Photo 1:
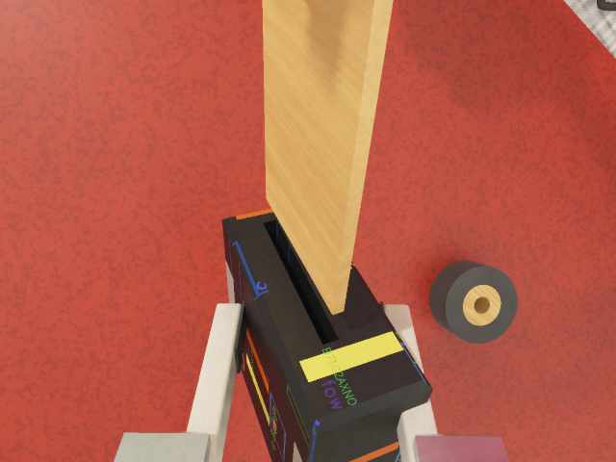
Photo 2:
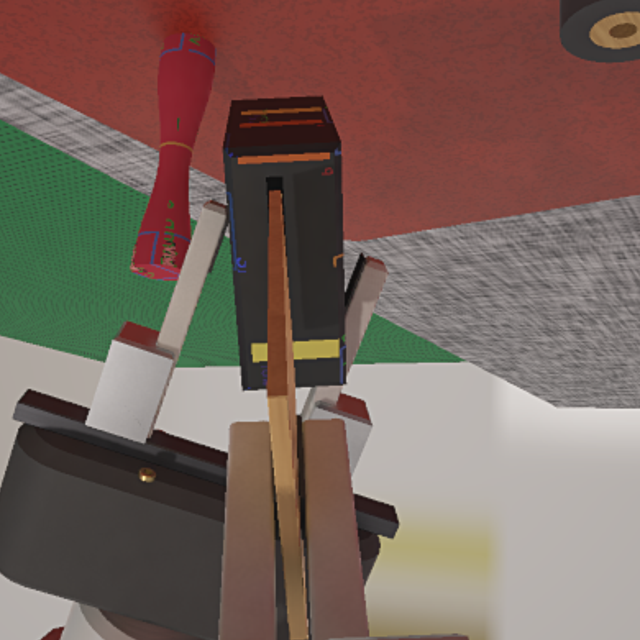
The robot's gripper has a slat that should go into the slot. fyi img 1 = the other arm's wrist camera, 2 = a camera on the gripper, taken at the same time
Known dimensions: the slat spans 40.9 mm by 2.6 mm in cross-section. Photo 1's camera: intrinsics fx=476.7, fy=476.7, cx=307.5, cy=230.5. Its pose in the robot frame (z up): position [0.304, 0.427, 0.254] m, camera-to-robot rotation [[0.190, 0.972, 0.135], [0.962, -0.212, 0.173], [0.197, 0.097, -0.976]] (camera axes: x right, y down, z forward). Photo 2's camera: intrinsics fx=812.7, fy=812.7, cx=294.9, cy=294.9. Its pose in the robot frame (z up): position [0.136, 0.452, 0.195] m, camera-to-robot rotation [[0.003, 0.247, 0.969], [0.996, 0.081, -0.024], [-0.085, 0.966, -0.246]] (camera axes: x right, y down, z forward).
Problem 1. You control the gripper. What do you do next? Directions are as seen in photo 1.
It's lined up and straight, so guide it straight in.
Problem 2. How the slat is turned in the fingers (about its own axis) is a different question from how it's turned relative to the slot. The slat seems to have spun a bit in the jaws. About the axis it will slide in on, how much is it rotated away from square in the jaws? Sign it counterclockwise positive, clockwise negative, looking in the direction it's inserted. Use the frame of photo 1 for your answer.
3°
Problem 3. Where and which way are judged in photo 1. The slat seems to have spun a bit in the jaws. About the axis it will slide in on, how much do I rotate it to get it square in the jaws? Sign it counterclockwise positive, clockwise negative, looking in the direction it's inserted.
-3°
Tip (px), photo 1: (300, 248)
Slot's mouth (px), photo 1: (296, 274)
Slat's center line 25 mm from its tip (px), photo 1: (304, 162)
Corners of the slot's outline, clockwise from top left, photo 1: (262, 222), (276, 219), (339, 339), (322, 344)
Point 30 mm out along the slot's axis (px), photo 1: (302, 178)
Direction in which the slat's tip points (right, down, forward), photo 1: [-0.05, 0.73, 0.68]
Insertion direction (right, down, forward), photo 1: [-0.06, 0.73, 0.68]
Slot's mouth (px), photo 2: (278, 259)
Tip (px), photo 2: (281, 273)
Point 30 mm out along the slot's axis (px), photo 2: (281, 308)
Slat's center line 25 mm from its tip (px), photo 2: (283, 317)
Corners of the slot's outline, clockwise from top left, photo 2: (265, 177), (282, 176), (290, 334), (275, 335)
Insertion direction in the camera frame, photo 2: [-0.04, -0.40, 0.92]
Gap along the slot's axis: 9.2 mm
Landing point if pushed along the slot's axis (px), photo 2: (280, 259)
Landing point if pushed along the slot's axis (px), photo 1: (298, 274)
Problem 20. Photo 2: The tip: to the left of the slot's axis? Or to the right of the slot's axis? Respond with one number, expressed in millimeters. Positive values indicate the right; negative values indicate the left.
0.5
